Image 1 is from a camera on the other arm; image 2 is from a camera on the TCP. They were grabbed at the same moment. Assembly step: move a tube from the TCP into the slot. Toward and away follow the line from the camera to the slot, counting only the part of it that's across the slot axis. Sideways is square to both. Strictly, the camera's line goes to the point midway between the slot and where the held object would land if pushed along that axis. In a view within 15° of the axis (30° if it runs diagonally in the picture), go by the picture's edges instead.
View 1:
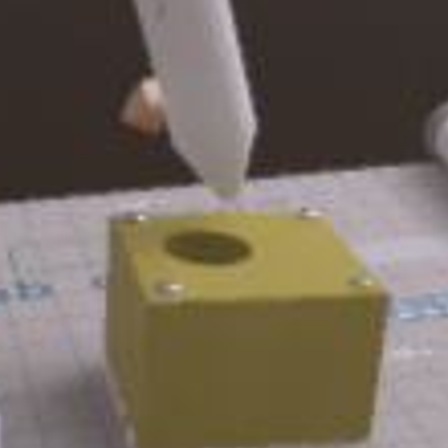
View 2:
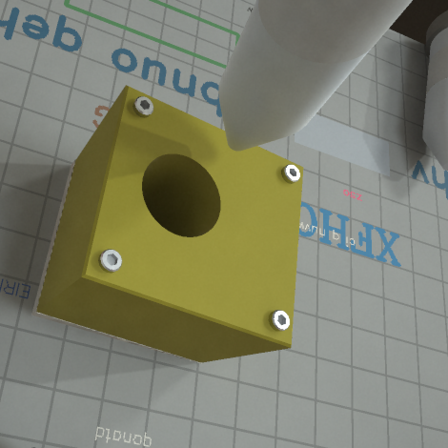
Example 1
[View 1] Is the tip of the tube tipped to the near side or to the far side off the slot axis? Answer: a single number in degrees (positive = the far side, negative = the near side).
11
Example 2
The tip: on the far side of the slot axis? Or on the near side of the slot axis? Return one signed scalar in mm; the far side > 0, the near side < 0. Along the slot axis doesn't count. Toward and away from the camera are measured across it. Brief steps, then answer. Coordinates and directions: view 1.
View 1: tip at (229, 197), slot at (207, 247)
View 2: tip at (237, 141), slot at (182, 194)
Let g be the gap along the axis, d the offset away from view 1's camera, and s the offset to the right in view 1
s ≈ 4.5 mm
In view 1 it looks 13.6 mm out along the axis: 0.93 g + 0.38 d = 13.6
In view 2 it looks 18.5 mm out along the axis: 0.66 g + 0.71 d + 0.26 s = 18.5
Solving: g = 7.5 mm, d = 17.4 mm
Final answer: 17.4
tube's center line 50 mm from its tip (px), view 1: (186, 18)
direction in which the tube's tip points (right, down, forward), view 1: [0.22, 0.81, 0.55]
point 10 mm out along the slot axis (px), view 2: (205, 176)
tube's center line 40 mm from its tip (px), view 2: (316, 16)
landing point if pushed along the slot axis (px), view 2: (219, 156)
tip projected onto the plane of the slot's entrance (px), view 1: (227, 224)
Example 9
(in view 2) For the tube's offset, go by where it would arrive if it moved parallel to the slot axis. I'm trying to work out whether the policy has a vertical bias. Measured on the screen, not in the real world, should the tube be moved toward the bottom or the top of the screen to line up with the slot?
Bottom
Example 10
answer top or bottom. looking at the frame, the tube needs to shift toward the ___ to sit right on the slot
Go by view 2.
bottom
